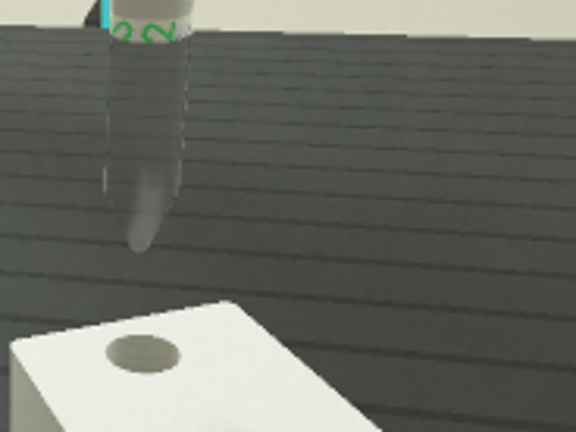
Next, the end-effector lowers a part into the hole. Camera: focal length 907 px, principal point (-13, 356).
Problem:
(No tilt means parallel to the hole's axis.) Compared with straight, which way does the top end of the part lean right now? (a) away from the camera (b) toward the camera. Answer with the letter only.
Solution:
b

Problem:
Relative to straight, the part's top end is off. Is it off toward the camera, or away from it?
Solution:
toward

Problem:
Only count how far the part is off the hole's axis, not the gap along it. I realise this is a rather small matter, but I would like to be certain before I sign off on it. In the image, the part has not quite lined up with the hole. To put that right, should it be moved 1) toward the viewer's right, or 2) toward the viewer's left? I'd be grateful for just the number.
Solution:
1

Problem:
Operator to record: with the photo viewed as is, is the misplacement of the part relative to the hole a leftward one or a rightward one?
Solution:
Leftward

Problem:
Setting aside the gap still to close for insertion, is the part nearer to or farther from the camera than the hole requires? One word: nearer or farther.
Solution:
nearer
